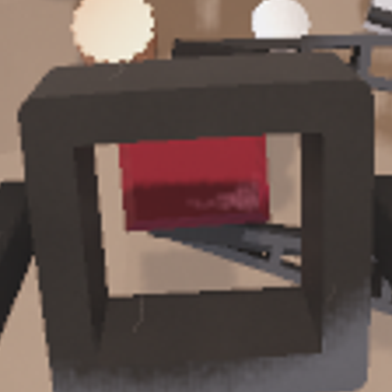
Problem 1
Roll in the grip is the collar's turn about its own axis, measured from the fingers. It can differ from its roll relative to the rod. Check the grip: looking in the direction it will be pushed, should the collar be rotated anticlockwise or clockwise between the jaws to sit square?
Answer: It should be rotated clockwise between the jaws.

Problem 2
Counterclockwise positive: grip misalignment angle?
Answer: +2°

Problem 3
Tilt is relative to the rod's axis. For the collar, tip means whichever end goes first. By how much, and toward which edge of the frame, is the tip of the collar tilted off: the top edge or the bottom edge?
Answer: 12° toward the top edge

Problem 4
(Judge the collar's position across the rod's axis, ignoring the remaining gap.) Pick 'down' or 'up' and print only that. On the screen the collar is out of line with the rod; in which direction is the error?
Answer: down

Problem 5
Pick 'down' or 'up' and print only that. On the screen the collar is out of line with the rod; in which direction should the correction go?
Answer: up

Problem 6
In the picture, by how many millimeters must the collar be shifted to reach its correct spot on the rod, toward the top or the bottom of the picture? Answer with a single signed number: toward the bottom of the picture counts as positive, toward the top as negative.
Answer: -5 mm
